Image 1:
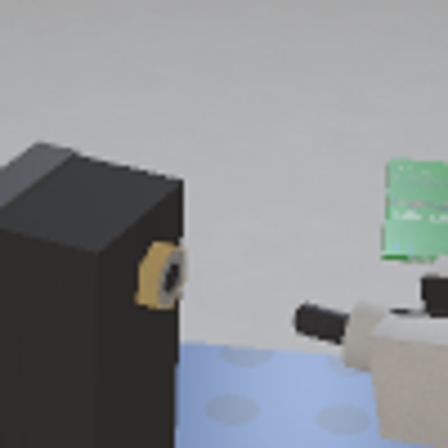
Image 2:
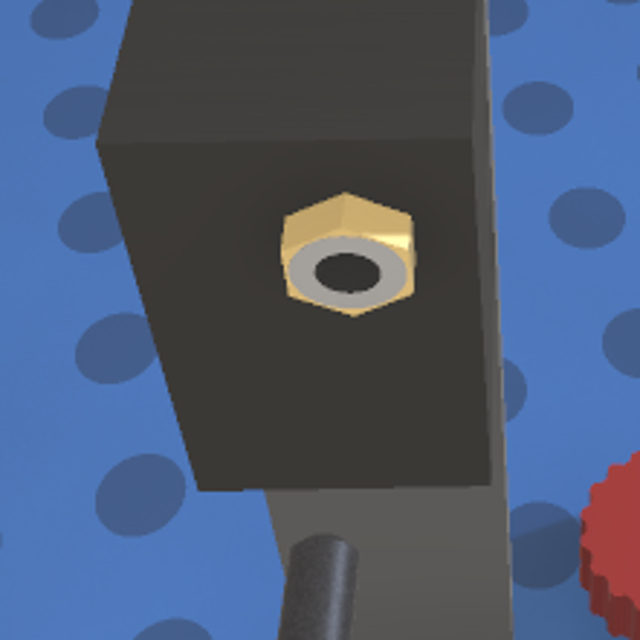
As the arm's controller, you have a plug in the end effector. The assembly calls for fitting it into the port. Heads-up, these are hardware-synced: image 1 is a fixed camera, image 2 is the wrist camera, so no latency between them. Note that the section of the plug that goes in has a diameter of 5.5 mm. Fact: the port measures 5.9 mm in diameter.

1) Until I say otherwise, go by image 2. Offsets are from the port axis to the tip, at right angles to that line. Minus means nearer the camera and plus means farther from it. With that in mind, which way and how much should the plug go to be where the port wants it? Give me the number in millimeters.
-1.3 mm
